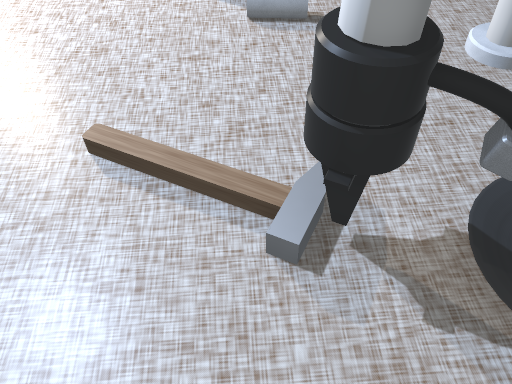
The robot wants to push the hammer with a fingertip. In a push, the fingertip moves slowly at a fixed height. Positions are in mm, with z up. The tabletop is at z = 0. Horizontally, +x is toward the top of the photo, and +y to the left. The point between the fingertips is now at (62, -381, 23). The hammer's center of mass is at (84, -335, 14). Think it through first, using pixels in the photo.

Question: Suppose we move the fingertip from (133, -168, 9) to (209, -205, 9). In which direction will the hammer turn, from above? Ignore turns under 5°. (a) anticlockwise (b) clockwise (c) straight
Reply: Center of mass: (286, 205)
Path: (117, 174) to (164, 125)
Looking along the push, its line passes 171 mm left of the center of mass.
Pushing on the left turns it clockwise.
Answer: b
